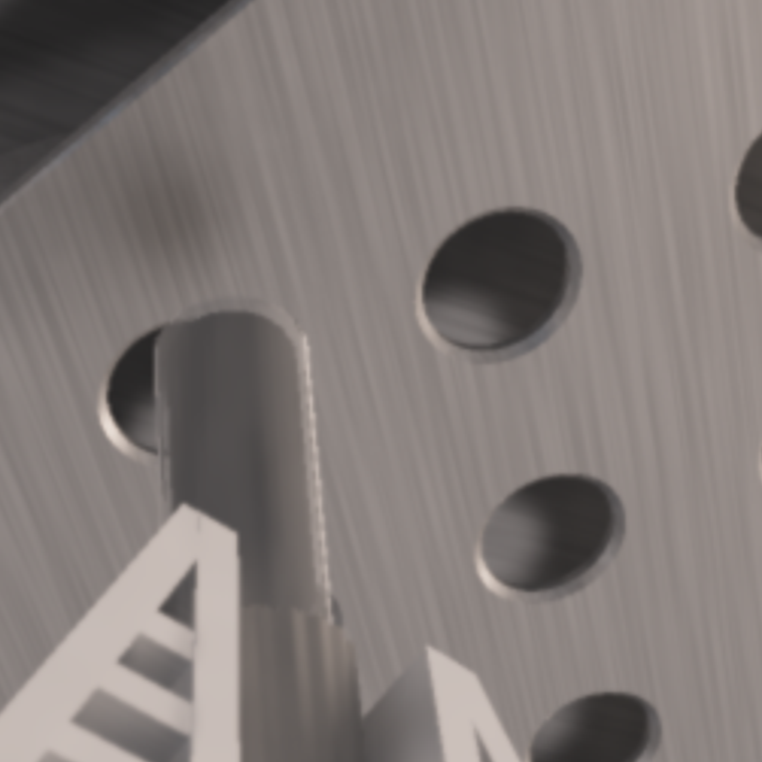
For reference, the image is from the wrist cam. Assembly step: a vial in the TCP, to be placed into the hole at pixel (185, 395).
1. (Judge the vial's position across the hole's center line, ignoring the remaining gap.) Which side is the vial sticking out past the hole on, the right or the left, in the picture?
right
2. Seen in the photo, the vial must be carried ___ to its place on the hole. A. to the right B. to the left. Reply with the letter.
B
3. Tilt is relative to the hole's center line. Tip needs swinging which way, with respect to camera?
Away from the camera.
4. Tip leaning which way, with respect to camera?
Toward the camera.
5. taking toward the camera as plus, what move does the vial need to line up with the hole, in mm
-11 mm
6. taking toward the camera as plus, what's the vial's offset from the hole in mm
+11 mm
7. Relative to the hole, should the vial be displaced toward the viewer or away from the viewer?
Away from the viewer
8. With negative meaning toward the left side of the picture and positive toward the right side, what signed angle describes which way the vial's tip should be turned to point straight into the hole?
-14°
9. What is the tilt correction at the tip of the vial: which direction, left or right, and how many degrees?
Left, 14°
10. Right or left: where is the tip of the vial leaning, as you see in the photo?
right
